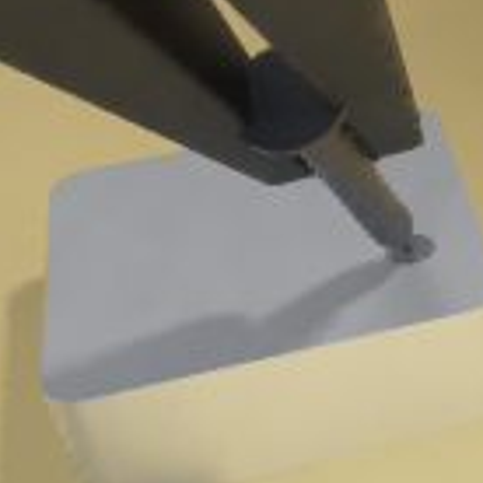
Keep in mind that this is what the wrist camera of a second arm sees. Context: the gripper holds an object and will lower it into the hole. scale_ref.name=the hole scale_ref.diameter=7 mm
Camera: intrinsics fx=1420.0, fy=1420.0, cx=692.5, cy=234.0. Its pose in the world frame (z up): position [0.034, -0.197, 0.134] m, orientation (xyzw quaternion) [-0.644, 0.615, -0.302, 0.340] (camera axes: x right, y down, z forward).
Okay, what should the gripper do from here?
Tilt the object's tail end 12° to the right and 31° away from the viewer, pivoting on its tip. Move the object 0.6 mm away from the viewer. Then guide it straight in.
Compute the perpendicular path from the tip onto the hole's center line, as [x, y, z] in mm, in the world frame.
[0.6, 0.1, 0.0]
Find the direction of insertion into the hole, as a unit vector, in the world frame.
[0.00, 0.00, -1.00]
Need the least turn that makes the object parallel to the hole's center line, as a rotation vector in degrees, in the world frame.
[2, 33, 0]
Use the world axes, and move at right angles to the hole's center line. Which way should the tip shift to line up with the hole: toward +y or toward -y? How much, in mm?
+y, 0.1 mm
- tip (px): [409, 249]
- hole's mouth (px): [409, 249]
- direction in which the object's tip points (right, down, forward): [0.10, 0.36, 0.93]
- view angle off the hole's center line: 55°
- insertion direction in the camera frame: [0.03, 0.81, 0.59]
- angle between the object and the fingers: 0°
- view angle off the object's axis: 27°
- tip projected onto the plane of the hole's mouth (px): [409, 251]
